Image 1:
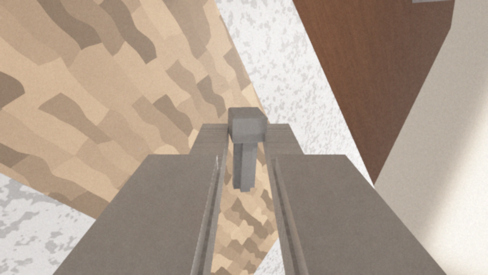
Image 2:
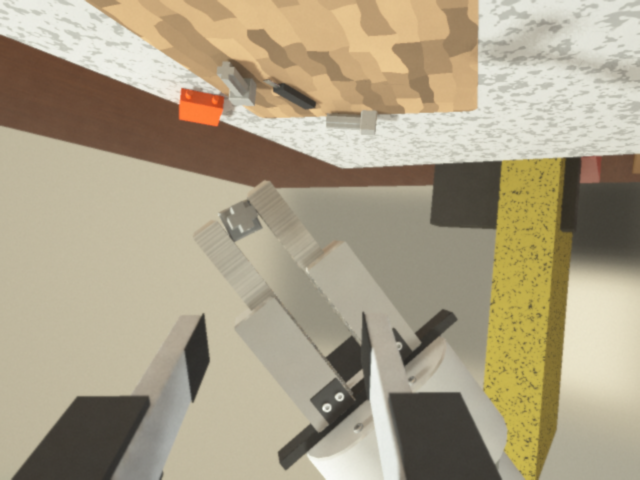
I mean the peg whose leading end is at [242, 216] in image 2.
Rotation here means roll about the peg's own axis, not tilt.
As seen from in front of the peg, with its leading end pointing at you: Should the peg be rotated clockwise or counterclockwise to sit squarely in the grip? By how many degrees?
counterclockwise, 11°
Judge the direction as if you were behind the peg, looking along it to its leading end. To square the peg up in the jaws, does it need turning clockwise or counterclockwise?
clockwise
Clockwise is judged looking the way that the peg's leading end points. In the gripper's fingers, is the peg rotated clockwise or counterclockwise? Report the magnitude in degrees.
counterclockwise, 11°
